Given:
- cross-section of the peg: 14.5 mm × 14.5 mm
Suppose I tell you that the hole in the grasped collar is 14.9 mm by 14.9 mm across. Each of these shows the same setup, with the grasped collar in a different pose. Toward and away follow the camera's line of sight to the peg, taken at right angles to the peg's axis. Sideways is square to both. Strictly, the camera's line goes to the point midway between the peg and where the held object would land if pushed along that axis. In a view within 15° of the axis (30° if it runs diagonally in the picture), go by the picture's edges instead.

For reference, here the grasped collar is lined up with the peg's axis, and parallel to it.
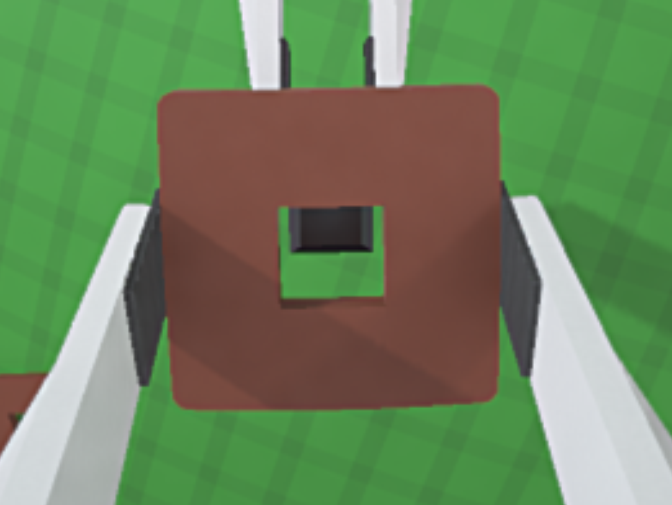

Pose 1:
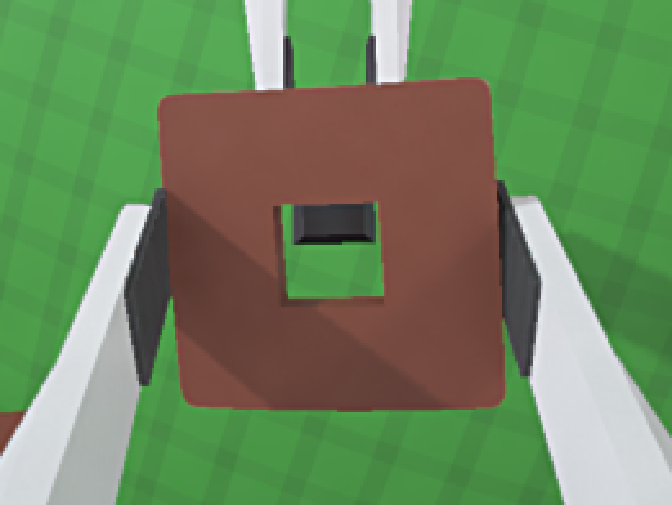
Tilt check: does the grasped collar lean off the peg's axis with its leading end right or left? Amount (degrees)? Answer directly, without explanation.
right, 11°
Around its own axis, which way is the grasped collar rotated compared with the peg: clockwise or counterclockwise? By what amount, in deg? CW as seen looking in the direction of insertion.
counterclockwise, 2°
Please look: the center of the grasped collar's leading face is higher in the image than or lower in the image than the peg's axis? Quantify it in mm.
lower, 3.3 mm
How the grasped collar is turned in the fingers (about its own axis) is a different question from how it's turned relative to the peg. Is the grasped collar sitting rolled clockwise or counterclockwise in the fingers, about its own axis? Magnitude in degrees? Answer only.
counterclockwise, 2°
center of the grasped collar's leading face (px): [334, 248]
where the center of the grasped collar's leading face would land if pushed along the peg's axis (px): [333, 223]
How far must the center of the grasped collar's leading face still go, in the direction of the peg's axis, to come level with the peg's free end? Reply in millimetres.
Can't tell exactly from nearly end-on: probably 20 to 36 mm. A look from the side would settle it.

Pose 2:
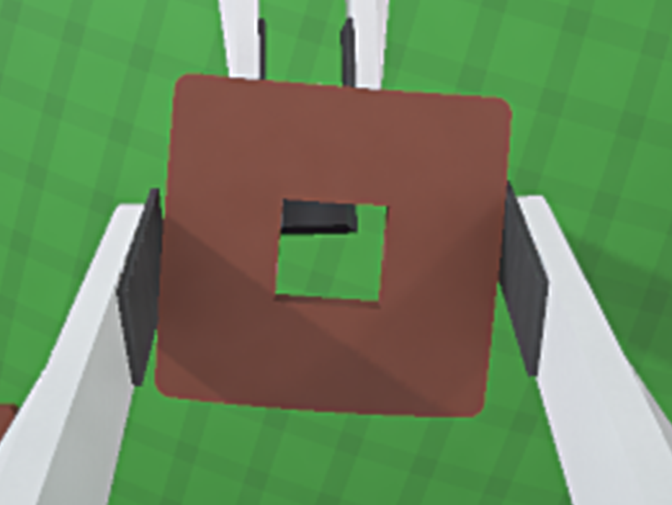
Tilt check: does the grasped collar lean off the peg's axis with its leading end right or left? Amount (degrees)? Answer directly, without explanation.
right, 3°
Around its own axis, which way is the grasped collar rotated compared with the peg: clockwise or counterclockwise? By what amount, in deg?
clockwise, 6°
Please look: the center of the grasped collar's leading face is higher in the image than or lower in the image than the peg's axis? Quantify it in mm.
lower, 5.6 mm
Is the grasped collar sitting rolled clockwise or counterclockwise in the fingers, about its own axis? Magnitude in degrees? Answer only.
clockwise, 6°
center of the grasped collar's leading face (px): [331, 248]
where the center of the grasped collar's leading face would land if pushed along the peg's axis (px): [323, 227]
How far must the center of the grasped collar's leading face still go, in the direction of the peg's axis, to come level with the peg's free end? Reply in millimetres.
Can't tell exactly from nearly end-on: probably 14 to 30 mm. A look from the side would settle it.

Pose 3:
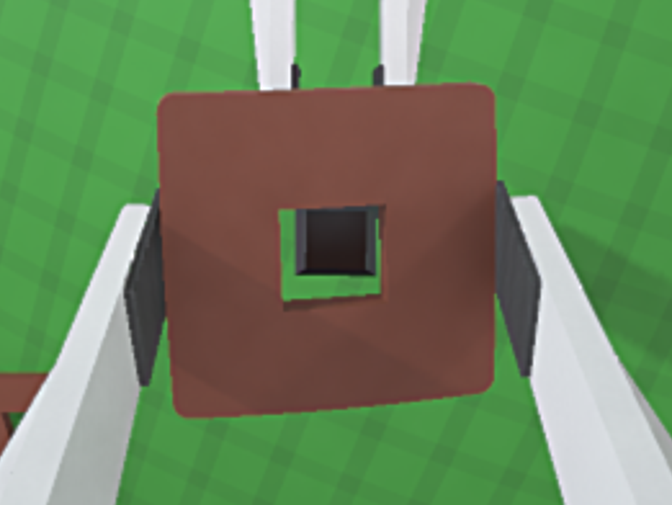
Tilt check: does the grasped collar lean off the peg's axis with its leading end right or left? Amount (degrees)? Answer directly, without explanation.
left, 9°
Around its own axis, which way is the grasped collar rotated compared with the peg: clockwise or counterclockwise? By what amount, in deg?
counterclockwise, 2°
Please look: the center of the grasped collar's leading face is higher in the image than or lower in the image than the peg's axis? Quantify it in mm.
higher, 4.9 mm
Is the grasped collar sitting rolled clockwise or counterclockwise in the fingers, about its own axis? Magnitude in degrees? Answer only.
0°
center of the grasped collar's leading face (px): [328, 249]
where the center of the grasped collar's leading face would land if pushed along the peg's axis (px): [328, 212]
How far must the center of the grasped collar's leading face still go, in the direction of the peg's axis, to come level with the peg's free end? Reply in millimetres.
Can't tell exactly from nearly end-on: probably 20 to 37 mm. A look from the side would settle it.

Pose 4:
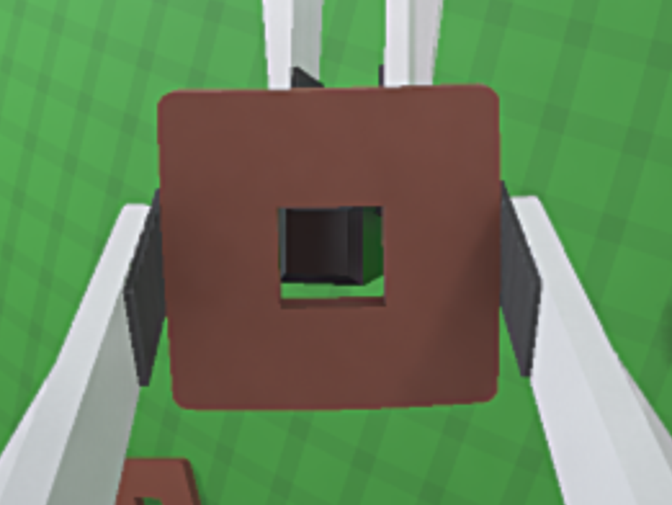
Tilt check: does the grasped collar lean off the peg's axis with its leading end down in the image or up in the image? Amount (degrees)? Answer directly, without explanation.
up, 14°
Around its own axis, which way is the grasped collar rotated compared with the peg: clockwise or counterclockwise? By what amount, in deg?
0°
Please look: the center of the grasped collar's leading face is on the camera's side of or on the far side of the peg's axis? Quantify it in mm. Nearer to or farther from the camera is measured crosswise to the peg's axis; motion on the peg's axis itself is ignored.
camera's side, 5.7 mm
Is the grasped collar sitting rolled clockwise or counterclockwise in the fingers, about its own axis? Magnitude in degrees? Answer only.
0°
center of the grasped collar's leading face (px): [331, 248]
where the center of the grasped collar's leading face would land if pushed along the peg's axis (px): [352, 242]
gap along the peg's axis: 11.9 mm

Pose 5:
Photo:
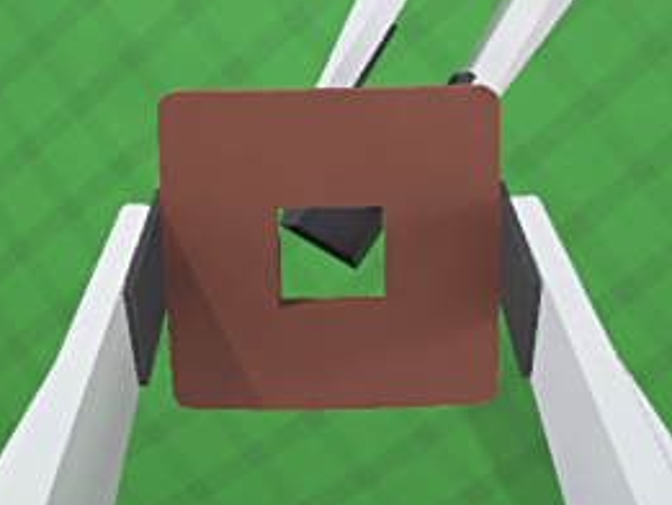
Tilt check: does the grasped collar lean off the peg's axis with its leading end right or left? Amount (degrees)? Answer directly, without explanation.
right, 1°
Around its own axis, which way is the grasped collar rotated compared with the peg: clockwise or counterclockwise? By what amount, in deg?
counterclockwise, 33°
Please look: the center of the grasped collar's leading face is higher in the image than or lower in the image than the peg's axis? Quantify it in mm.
lower, 2.6 mm
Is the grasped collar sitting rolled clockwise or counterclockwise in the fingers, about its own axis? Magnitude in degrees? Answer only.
0°
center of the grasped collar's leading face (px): [331, 249]
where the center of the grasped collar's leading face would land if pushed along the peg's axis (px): [331, 230]
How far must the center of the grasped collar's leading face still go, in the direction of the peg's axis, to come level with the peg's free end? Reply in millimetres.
Can't tell exactly from nearly end-on: probably 7 to 23 mm. A look from the side would settle it.

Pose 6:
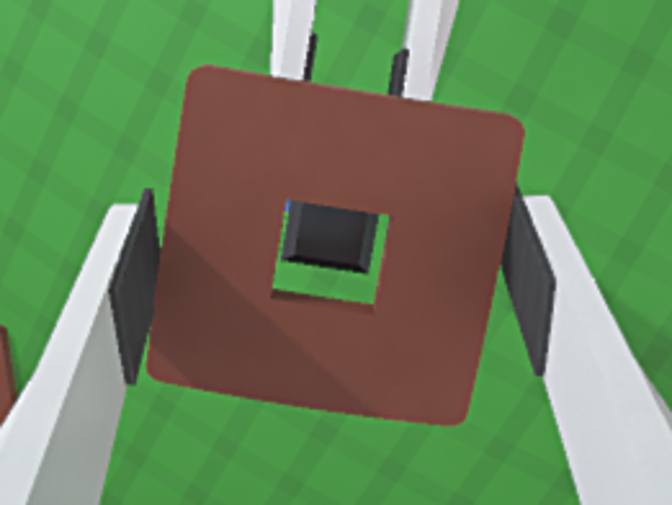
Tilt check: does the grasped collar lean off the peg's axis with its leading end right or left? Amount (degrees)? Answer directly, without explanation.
0°
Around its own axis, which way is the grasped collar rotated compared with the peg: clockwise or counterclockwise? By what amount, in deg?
0°
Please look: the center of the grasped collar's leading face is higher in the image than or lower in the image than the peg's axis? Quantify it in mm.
lower, 0.1 mm
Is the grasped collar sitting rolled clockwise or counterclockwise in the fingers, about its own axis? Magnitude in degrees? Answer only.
clockwise, 11°
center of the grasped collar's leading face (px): [331, 249]
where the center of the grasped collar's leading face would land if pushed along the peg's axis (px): [330, 229]
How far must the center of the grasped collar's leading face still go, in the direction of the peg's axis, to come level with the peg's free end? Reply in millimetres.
Can't tell exactly from nearly end-on: probably 8 to 24 mm. A look from the side would settle it.

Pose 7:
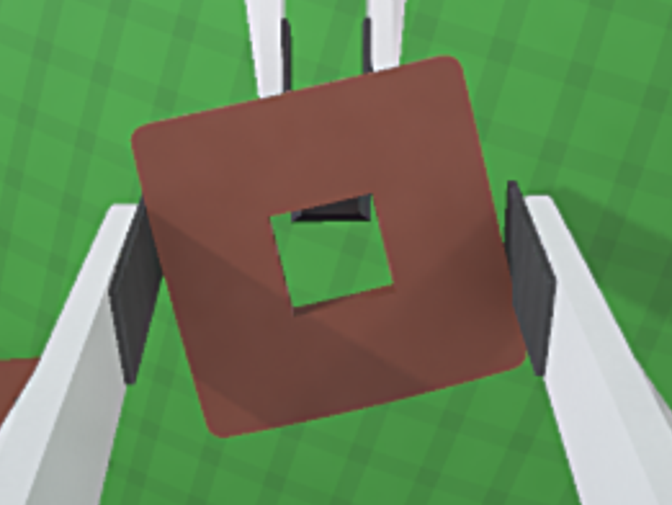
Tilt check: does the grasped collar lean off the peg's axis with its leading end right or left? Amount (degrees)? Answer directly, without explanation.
left, 2°
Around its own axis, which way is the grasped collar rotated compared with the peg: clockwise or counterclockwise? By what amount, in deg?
counterclockwise, 12°
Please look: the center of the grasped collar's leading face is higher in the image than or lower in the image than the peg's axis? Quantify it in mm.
lower, 3.4 mm
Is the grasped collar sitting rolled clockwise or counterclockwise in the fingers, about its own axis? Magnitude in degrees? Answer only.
counterclockwise, 12°
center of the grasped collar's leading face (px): [331, 248]
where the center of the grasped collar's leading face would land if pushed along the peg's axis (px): [330, 204]
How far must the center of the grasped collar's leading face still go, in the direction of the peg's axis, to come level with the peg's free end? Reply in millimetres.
Can't tell exactly from nearly end-on: probably 26 to 44 mm. A look from the side would settle it.
